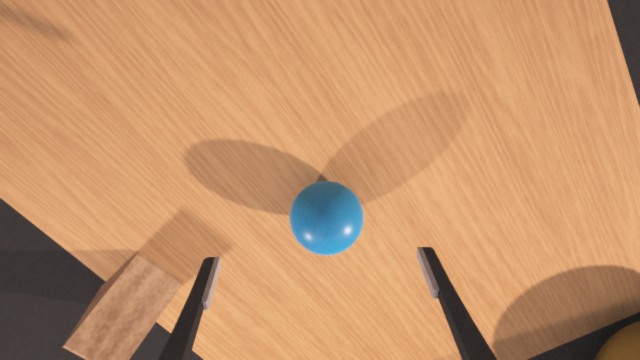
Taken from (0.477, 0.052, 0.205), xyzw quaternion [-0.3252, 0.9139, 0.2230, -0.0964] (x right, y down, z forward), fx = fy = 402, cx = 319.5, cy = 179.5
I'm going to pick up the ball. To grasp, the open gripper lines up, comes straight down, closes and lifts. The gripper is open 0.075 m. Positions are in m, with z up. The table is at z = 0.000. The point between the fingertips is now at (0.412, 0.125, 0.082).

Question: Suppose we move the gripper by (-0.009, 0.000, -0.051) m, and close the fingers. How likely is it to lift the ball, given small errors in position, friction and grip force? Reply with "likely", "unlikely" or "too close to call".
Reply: unlikely
